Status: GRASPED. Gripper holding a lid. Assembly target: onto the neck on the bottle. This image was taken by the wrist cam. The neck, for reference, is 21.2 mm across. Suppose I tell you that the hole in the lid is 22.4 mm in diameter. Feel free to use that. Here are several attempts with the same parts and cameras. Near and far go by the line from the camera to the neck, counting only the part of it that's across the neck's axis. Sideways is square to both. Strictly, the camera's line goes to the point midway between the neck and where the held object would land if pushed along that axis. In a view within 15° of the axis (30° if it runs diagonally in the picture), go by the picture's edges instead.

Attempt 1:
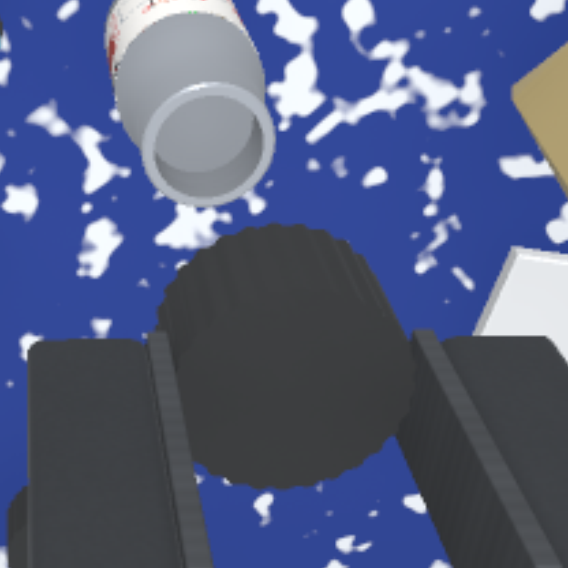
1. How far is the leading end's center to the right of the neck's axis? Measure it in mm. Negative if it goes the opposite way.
0.0

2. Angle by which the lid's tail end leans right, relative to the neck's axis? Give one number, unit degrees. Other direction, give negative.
0

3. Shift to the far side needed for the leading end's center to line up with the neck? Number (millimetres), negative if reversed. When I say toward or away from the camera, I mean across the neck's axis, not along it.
0.0

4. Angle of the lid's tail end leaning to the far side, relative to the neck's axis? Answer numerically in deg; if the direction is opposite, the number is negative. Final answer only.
0
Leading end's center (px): (267, 324)
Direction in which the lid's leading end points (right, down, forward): [0.00, -0.58, 0.82]
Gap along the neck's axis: 52.9 mm

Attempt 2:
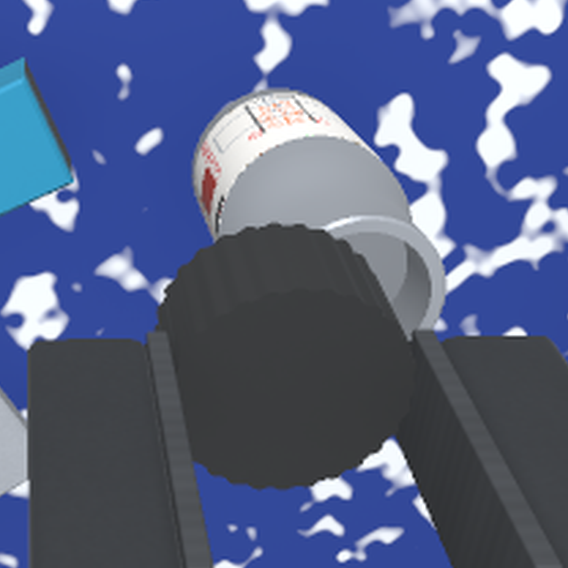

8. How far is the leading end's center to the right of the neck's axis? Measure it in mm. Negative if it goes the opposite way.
-10.9

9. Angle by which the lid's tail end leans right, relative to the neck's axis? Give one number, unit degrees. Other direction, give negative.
-4

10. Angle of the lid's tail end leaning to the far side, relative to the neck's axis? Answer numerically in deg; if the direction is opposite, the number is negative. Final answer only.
7
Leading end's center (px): (267, 324)
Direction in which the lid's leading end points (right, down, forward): [0.00, -0.58, 0.82]
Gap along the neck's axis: 2.1 mm

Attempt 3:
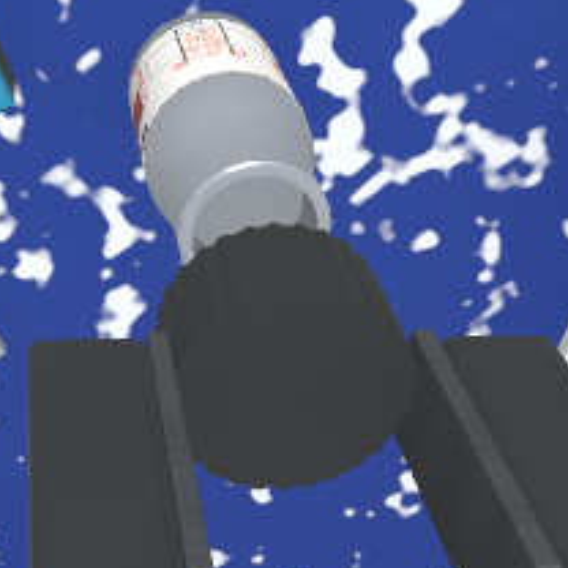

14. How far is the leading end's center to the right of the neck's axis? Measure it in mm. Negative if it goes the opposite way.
-2.3

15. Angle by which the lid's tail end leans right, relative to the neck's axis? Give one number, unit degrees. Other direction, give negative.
0

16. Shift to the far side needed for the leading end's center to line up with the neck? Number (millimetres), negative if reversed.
1.0

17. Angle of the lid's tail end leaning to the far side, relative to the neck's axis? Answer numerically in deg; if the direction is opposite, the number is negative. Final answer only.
0
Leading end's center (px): (267, 324)
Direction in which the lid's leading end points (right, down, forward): [0.00, -0.58, 0.82]
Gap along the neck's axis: 24.0 mm

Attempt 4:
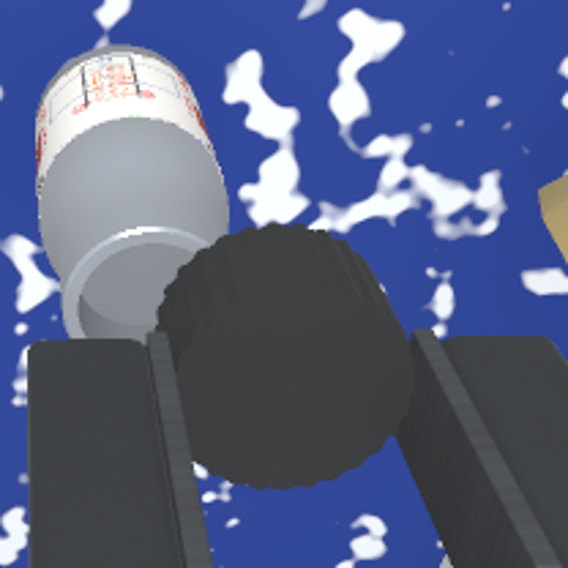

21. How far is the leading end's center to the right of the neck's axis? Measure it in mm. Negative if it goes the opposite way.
13.0

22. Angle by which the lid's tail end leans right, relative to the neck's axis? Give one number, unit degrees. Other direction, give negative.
0

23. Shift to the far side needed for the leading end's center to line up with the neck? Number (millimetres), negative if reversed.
-6.6

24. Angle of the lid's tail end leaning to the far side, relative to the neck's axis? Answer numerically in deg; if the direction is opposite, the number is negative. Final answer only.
0
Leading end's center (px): (267, 324)
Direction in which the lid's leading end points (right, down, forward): [0.00, -0.57, 0.82]
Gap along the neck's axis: 0.2 mm

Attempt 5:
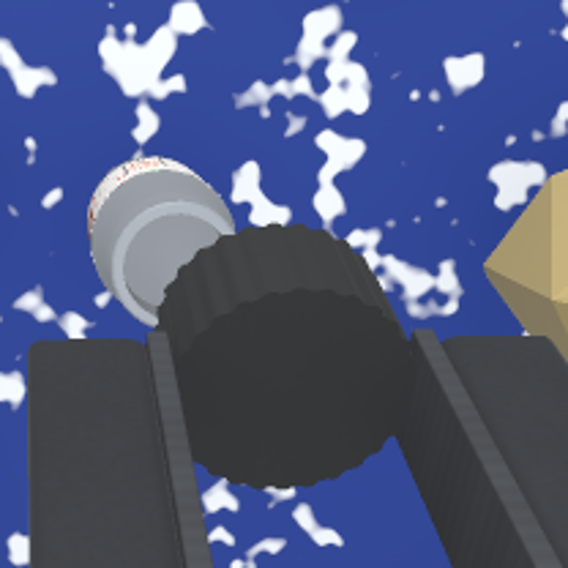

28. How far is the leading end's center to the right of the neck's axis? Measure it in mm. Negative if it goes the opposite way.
6.1

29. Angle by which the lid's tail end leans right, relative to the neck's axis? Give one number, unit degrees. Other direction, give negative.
2

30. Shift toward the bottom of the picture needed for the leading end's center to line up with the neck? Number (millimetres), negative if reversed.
1.5

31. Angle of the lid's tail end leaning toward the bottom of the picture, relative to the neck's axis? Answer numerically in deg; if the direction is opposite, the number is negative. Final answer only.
19
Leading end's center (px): (267, 324)
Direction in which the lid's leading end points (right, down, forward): [0.00, -0.58, 0.82]

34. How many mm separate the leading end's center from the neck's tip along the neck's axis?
Hard to tell when looking along the axis: roughly 33 to 53 mm. A look from the side would settle it.

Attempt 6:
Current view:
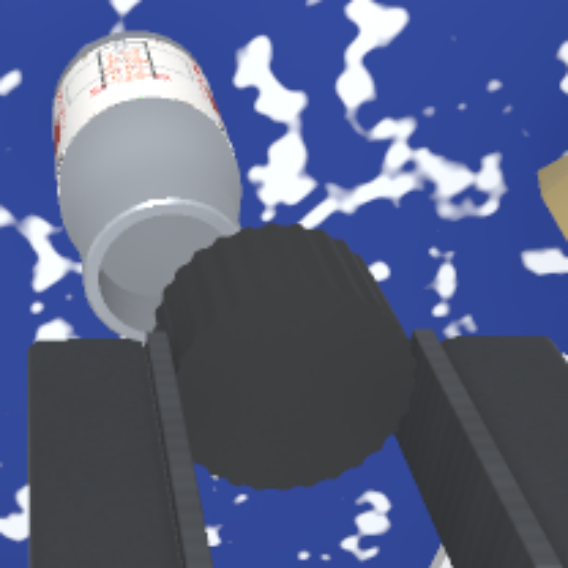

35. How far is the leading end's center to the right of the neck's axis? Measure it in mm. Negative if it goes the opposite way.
10.0

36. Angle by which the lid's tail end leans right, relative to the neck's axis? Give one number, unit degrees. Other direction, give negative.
1

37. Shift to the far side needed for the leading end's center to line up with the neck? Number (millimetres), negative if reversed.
-5.6

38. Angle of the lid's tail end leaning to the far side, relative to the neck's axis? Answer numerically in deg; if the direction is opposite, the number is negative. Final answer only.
0
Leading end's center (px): (265, 325)
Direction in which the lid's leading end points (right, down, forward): [-0.02, -0.57, 0.82]
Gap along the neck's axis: 8.3 mm
